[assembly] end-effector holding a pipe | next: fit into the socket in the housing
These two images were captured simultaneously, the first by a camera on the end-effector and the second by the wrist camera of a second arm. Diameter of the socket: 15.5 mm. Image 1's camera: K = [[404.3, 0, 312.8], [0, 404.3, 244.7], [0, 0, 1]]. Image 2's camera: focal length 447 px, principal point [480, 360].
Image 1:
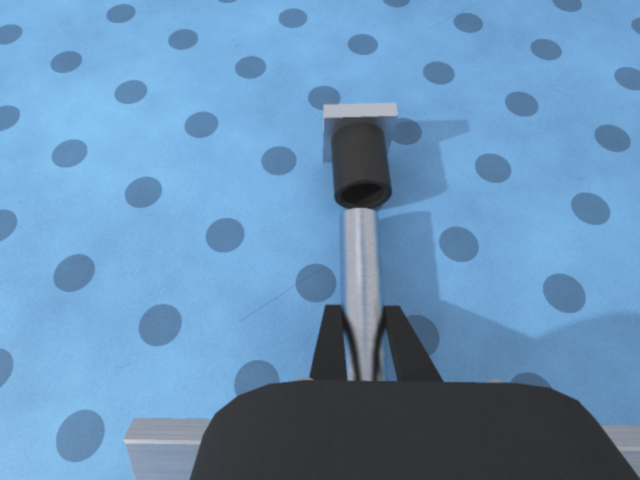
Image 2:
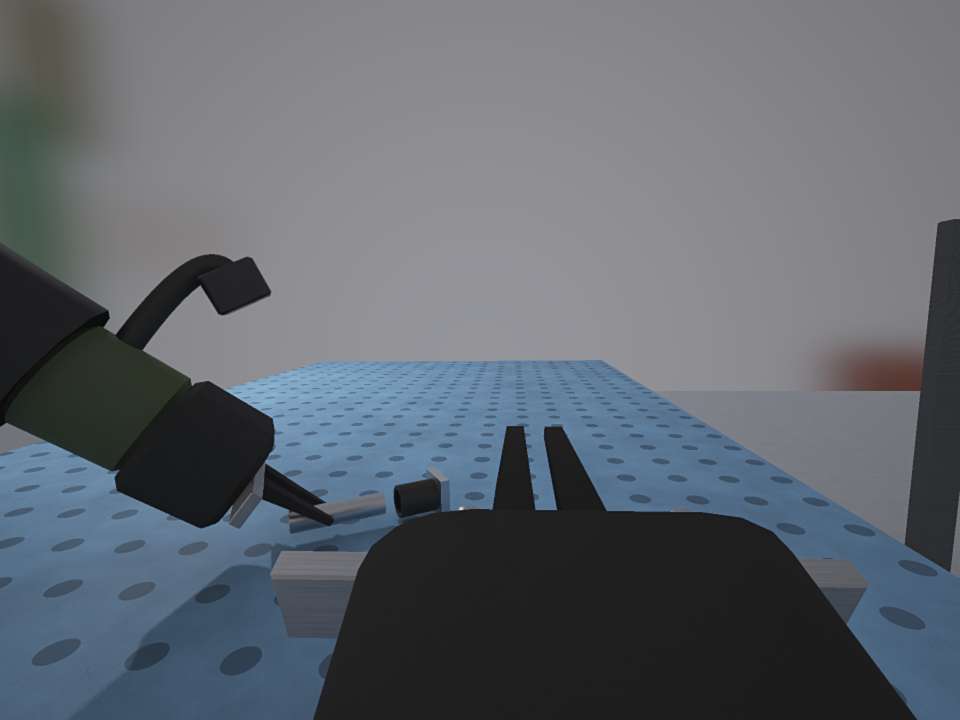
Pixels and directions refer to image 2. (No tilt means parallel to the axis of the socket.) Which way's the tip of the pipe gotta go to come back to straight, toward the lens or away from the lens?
Away
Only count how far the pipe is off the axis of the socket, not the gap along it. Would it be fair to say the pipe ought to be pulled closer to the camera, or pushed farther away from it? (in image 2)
pulled
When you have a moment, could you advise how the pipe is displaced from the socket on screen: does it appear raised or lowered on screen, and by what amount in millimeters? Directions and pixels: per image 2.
Raised, 1 mm
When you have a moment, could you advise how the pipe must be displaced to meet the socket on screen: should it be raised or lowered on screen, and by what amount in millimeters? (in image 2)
Lowered, 1 mm
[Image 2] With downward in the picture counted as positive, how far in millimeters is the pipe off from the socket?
-1 mm
